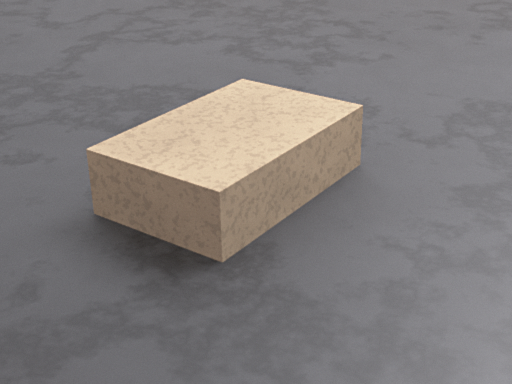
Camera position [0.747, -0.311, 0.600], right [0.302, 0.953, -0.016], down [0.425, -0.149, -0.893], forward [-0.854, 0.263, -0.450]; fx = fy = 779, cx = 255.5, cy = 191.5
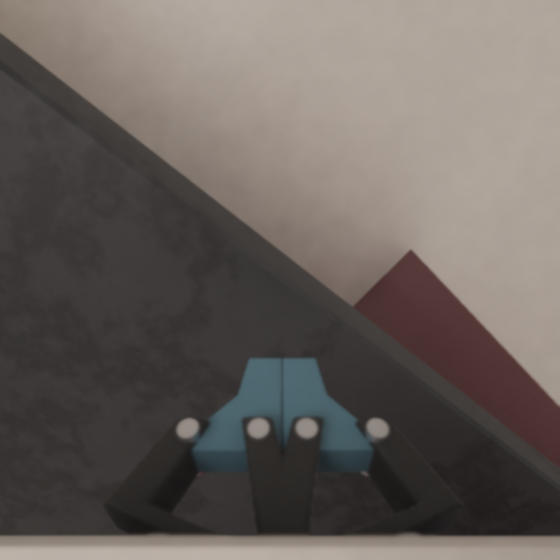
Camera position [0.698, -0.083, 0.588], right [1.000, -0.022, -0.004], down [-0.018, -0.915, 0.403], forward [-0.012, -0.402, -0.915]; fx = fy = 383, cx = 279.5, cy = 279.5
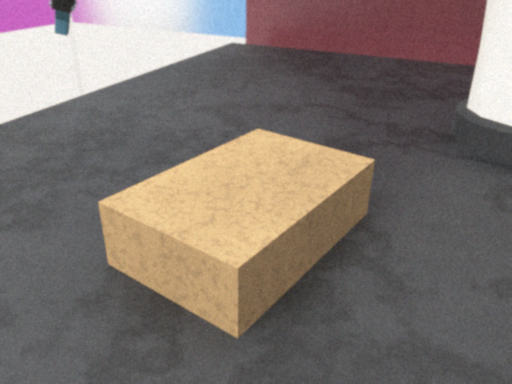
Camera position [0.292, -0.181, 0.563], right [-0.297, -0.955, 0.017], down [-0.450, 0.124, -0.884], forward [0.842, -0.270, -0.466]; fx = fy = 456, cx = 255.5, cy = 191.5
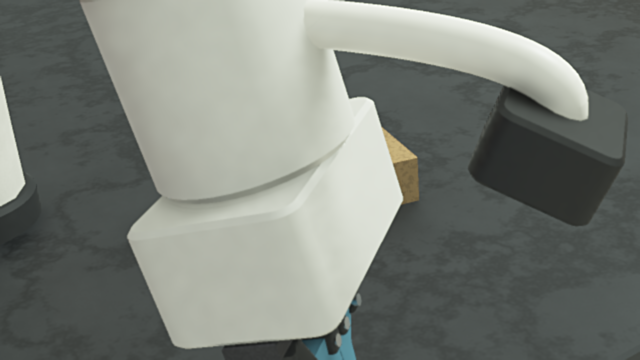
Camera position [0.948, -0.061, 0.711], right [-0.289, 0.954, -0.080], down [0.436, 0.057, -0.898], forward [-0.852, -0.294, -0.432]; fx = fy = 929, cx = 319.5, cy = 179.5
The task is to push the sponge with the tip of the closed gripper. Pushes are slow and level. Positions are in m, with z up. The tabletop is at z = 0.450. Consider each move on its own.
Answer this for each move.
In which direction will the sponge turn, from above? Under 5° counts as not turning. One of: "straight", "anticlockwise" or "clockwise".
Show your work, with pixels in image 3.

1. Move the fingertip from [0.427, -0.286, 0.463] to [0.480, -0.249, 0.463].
Center of mass: [250, 208]
Path: [397, 227] to [270, 182]
Looking along the push, its line passes 0.029 m right of the center of mass.
Pushing on the right turns it counterclockwise.
Answer: anticlockwise

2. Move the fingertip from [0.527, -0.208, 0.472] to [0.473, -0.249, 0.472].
Center of mass: [250, 208]
Path: [173, 137] to [275, 170]
Looking along the push, its line passes 0.025 m left of the center of mass.
Pushing on the left turns it clockwise.
Answer: clockwise

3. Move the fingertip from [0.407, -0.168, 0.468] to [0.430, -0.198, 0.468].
Center of mass: [250, 208]
Path: [95, 301] to [183, 245]
Looking along the push, its line passes 0.001 m right of the center of mass.
That leaves almost no lever to turn it.
Answer: straight
